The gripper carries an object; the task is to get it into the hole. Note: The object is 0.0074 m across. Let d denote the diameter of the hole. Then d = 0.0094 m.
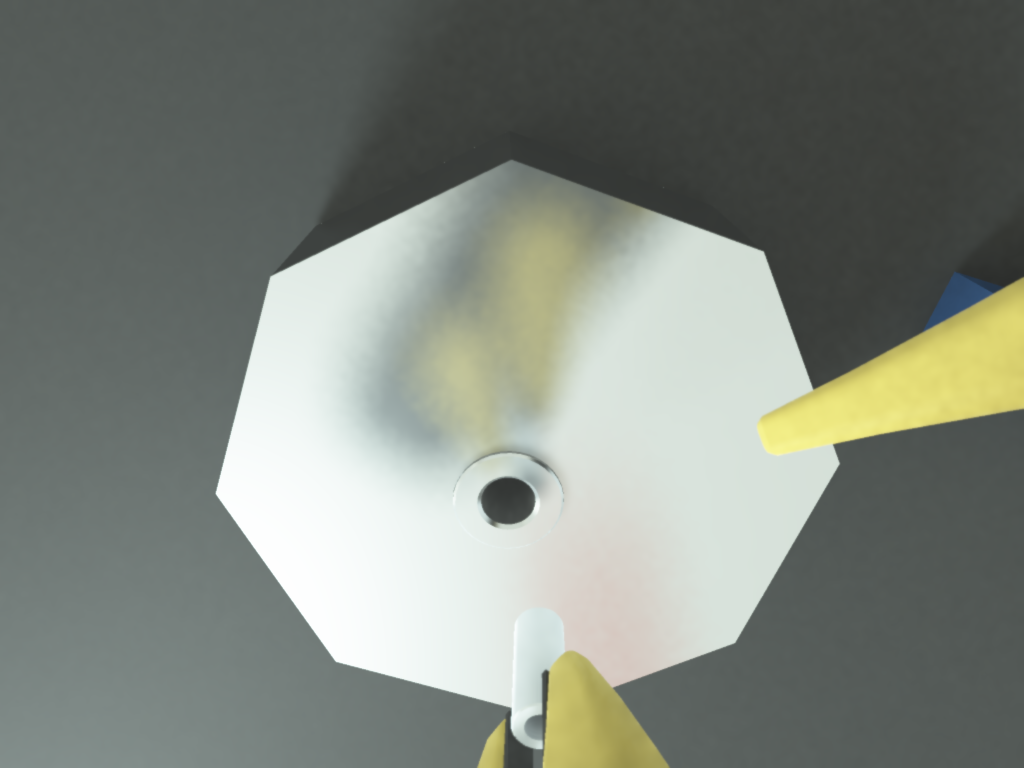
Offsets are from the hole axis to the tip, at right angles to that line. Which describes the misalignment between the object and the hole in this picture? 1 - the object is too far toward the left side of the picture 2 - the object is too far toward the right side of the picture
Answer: 2
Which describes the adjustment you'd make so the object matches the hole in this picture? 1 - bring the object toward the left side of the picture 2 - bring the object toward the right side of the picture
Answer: 1
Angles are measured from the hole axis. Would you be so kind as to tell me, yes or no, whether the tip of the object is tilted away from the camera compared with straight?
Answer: Yes
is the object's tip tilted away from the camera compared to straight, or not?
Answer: yes
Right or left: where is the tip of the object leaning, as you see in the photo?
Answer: right
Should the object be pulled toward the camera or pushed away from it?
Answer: pulled
